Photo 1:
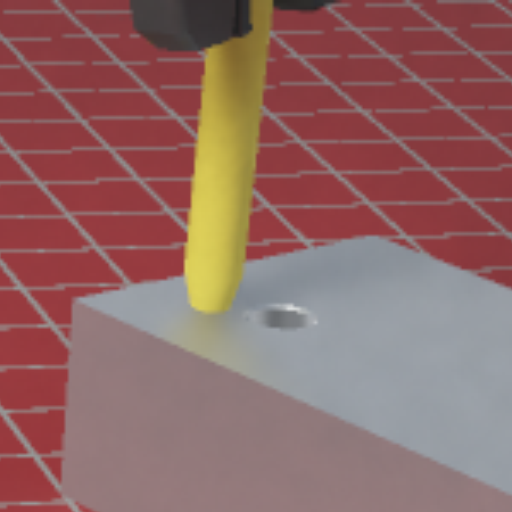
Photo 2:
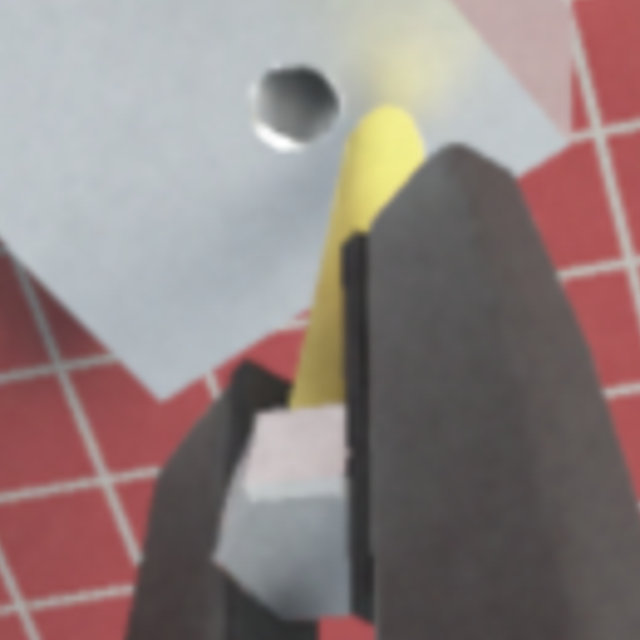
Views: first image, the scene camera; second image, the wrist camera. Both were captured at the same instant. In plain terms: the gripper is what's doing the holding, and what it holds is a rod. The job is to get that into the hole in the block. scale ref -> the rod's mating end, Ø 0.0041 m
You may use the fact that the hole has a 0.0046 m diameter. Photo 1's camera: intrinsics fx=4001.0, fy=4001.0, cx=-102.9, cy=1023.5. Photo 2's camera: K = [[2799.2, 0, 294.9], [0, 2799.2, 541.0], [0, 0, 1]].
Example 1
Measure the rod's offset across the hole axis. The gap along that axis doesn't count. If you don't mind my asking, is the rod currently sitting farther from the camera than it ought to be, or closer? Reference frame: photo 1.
farther
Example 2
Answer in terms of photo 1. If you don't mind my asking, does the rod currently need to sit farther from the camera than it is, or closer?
closer
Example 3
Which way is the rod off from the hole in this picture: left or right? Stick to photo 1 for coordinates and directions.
left
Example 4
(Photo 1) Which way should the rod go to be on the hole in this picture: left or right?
right
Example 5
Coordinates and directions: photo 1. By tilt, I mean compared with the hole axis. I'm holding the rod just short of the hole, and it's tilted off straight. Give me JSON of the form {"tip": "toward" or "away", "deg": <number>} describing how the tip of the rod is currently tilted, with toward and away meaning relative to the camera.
{"tip": "away", "deg": 2}
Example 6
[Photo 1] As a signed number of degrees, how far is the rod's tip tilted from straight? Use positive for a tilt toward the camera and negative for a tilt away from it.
-2°
